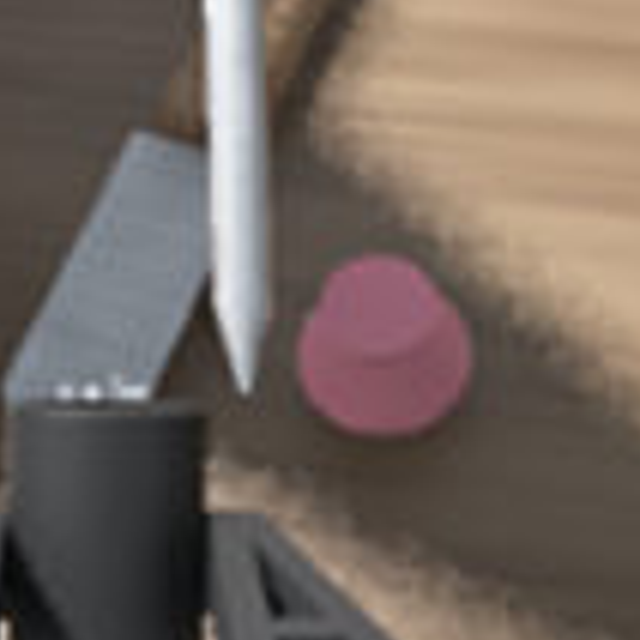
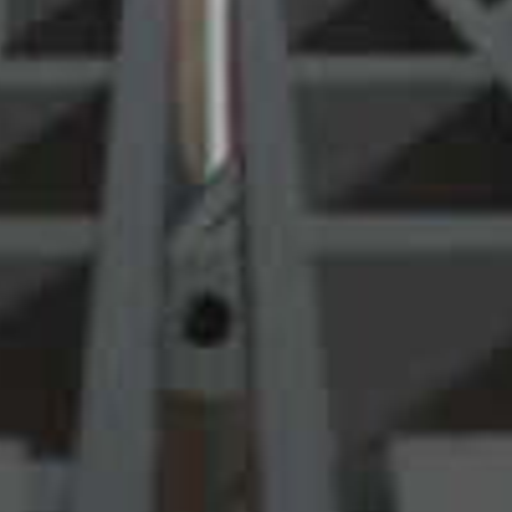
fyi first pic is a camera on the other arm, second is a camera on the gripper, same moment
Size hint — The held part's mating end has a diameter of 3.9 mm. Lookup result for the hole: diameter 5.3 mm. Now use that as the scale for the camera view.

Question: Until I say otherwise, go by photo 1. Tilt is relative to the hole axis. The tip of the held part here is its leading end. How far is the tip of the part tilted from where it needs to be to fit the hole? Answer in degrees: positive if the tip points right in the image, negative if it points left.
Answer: +2°
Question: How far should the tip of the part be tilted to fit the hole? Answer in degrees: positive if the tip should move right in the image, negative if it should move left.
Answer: -2°
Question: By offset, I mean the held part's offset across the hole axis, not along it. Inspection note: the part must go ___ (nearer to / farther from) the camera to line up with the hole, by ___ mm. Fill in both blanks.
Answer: Farther from, 8.6 mm
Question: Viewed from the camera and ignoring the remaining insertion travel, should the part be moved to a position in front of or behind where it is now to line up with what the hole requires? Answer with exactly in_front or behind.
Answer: behind
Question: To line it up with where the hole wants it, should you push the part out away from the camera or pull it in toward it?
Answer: Push out
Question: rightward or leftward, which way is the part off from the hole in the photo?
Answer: rightward
